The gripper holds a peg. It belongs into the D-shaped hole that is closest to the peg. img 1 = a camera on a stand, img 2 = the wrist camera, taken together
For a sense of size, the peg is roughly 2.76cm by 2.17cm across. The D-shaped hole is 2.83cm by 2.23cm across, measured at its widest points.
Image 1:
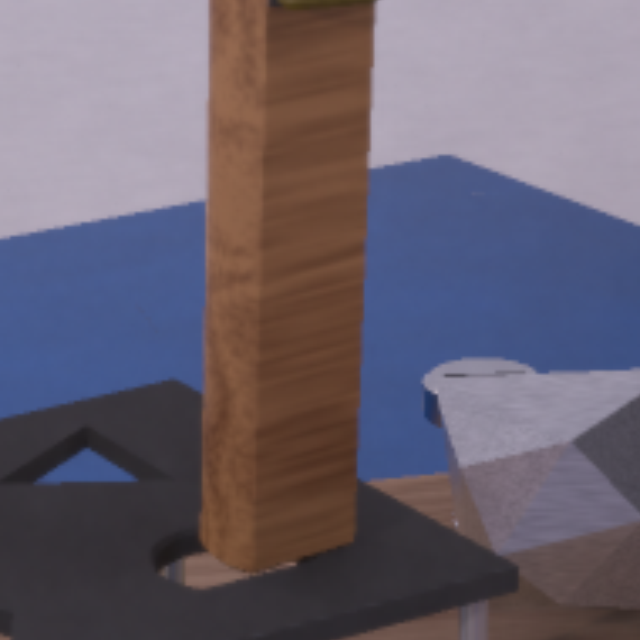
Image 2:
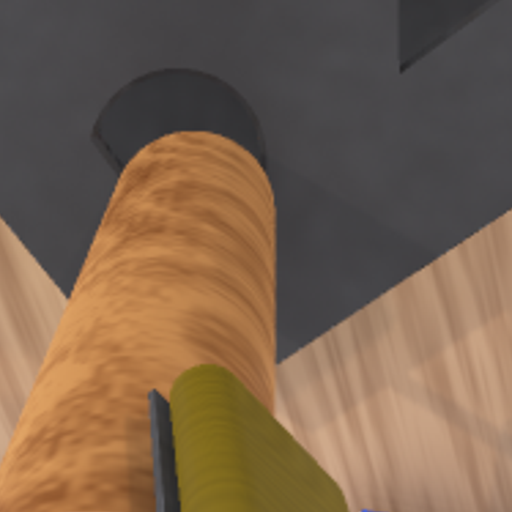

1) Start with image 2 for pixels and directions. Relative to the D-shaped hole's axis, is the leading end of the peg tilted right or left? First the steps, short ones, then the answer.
Leading end at (193, 212)
50 mm back along its center line: (170, 327)
If it were straight, that would be at (193, 309)
The difference has a component of 22.3 px left
At about 7.58 px/mm, that's 22.3 / 7.58 = 2.9 mm
Its rear end leans asin(2.9 / 50) = 3° that way, so its leading end points right
=> Right
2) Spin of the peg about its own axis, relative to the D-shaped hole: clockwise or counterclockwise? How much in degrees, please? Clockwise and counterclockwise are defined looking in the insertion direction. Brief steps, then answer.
Across its leading end, its midline runs from (145, 155) to (239, 266)
Matched to the D-shaped hole, that would run from (149, 152) to (235, 269)
So it's rolled about 4° counterclockwise
=> Counterclockwise, 4°
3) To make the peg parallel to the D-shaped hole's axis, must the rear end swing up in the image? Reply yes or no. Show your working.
Leading end at (193, 212)
50 mm back along its center line: (170, 327)
If it were straight, that would be at (193, 309)
The difference has a component of 19.4 px down in the image
At about 7.23 px/mm, that's 19.4 / 7.23 = 2.7 mm
Its rear end leans asin(2.7 / 50) = 3° that way, so its leading end points up in the image
=> Yes
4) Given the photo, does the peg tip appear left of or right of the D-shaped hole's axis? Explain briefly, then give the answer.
Leading end at (193, 212), D-shaped hole at (176, 163)
Gap along the axis ≈ 1.2 mm
Pushed straight in, it lands at (193, 210)
Its miss has a component of 18.0 px right
Scale that way ≈ 5.88 px/mm
Offset = 18.0 / 5.88 = 3.1 mm
=> Right
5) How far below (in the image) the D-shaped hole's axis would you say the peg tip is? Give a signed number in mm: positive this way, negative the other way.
7.8
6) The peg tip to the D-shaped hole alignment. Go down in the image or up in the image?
Up
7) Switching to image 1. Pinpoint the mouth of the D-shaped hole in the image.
(232, 556)
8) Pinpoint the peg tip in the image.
(277, 544)
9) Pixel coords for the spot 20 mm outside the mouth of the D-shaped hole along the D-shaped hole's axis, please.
(229, 455)
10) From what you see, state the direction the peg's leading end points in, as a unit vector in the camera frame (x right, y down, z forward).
[0.06, 0.93, 0.35]
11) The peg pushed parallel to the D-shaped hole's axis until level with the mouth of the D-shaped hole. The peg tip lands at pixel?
(277, 551)
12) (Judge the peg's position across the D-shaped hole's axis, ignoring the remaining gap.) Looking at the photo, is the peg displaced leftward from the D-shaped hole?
No
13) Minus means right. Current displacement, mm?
-8.1 mm
